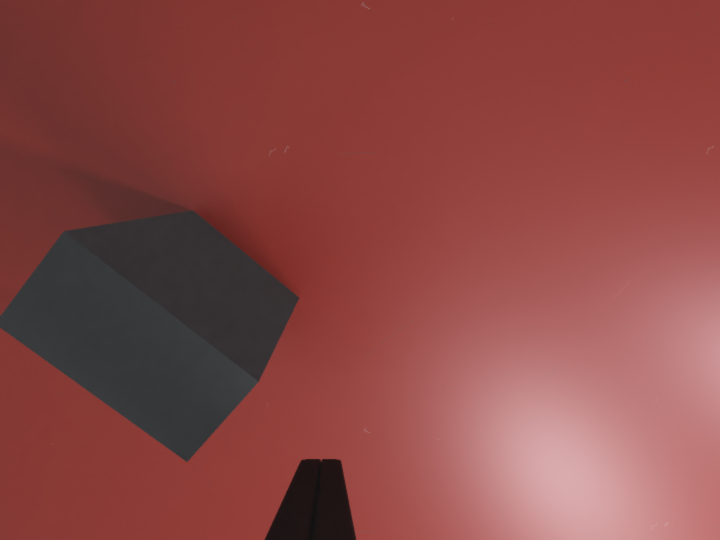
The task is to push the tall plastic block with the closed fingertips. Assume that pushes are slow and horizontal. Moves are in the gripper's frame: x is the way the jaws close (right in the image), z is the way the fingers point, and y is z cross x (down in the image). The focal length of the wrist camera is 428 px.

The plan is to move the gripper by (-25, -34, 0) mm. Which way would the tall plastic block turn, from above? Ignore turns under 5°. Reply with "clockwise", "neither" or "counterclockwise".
neither

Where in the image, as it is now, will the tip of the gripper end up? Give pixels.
(235, 363)

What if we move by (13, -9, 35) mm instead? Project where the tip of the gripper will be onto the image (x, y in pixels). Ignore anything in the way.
(362, 385)

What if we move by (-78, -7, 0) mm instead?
(63, 446)
